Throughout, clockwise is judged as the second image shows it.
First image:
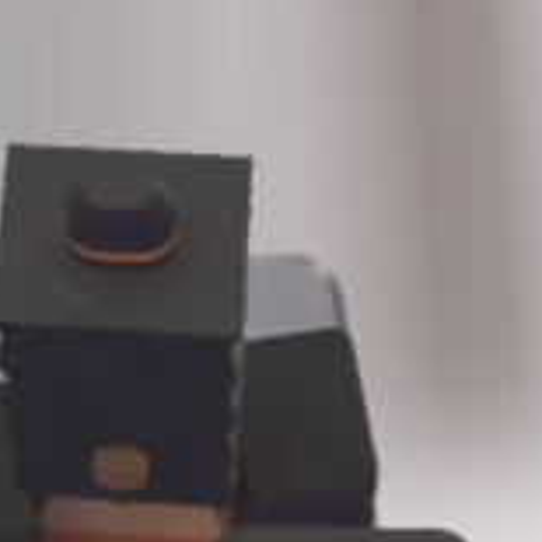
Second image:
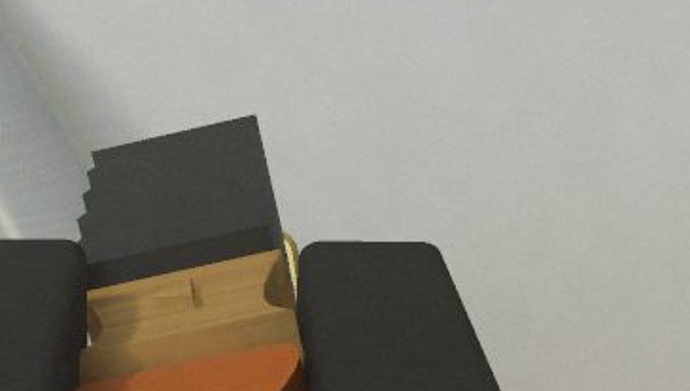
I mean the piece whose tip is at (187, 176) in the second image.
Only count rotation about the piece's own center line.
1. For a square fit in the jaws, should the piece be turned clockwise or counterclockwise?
clockwise
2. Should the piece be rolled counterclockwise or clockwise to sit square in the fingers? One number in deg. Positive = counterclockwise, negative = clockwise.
-13
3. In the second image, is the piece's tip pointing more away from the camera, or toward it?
away
